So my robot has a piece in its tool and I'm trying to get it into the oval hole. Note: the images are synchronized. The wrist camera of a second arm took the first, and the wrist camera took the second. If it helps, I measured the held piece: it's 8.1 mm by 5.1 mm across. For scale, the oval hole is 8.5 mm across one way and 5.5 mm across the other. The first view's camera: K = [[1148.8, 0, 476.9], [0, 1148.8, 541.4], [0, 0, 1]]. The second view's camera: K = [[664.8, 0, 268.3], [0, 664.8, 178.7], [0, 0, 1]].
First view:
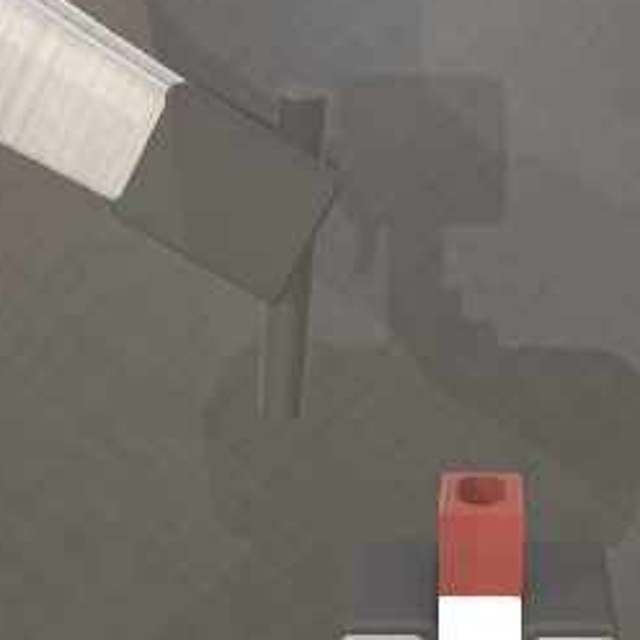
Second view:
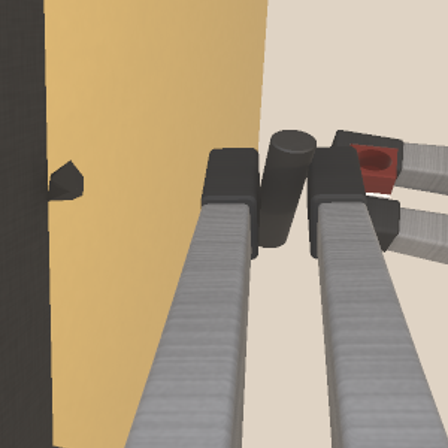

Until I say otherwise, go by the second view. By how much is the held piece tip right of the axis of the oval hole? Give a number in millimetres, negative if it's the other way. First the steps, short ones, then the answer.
Leading end at (267, 238), oval hole at (373, 160)
Gap along the axis ≈ 1.8 mm
Pushed straight in, it lands at (268, 241)
Its miss has a component of 95.8 px left
Scale that way ≈ 4.49 px/mm
Offset = 95.8 / 4.49 = 21.3 mm
Answer: -21.3
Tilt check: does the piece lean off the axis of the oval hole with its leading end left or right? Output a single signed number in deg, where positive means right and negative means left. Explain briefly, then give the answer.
Leading end at (267, 238)
30 mm back along its center line: (289, 156)
If it were straight, that would be at (263, 173)
The difference has a component of 23.5 px right
At about 5.65 px/mm, that's 23.5 / 5.65 = 4.2 mm
Its tail end leans asin(4.2 / 30) = 8° that way, so its leading end points left
Answer: -8
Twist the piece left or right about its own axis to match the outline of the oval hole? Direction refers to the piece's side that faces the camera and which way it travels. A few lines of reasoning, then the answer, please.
Across its leading end, its midline runs from (249, 237) to (286, 239)
Matched to the oval hole, that would run from (249, 235) to (286, 241)
So it's rolled about 8° right
Answer: Left
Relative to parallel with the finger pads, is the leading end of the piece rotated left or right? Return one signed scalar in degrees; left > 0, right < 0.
9
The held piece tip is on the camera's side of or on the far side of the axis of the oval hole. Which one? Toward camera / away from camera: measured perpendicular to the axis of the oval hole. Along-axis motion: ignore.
Camera's side
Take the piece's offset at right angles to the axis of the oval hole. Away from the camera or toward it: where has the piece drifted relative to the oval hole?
Toward it
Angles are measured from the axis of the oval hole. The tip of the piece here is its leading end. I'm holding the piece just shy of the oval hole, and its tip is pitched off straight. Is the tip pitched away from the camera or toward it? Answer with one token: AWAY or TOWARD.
TOWARD
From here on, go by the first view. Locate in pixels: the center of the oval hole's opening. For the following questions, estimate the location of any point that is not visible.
(481, 490)
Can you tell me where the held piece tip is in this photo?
(281, 409)
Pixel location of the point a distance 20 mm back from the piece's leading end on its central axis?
(293, 236)
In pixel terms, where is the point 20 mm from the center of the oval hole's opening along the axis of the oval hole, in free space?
(483, 282)
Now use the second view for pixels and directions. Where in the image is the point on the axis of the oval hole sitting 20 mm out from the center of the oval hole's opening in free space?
(384, 112)
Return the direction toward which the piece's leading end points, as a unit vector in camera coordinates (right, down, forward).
[-0.13, 0.56, 0.82]
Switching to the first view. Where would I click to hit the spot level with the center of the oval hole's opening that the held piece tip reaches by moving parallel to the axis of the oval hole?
(281, 424)
